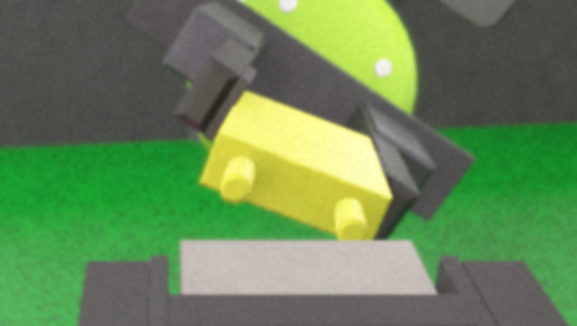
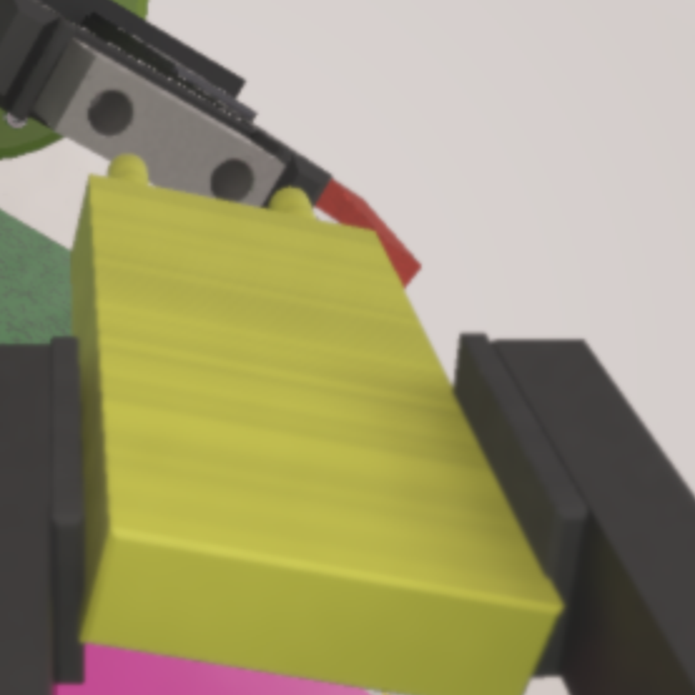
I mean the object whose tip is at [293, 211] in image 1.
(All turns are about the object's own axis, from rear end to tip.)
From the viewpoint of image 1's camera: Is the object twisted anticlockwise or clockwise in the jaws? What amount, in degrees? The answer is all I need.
13° anticlockwise
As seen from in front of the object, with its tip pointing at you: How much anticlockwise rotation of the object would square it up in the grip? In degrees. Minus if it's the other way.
-13
